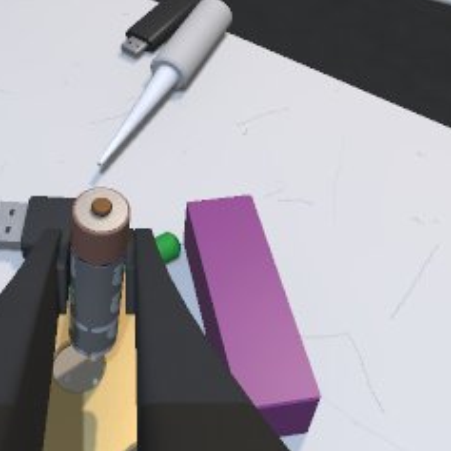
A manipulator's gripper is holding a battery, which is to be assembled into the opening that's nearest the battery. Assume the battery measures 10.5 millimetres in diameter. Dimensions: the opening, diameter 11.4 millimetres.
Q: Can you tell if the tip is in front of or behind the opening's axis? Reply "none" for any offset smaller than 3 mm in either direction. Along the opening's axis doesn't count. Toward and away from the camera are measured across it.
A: none
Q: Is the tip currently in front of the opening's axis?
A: no
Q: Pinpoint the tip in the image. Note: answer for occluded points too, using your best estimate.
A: (93, 334)
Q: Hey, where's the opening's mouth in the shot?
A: (78, 364)
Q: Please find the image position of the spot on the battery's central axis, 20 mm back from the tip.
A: (96, 283)
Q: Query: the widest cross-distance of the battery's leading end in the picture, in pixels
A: 46
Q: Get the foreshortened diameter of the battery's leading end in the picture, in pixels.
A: 44
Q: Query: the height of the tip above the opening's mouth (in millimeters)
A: 9.3
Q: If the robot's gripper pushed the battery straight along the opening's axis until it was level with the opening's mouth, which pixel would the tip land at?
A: (94, 355)
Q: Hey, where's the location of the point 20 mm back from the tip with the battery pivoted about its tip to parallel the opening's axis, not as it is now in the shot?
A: (90, 283)
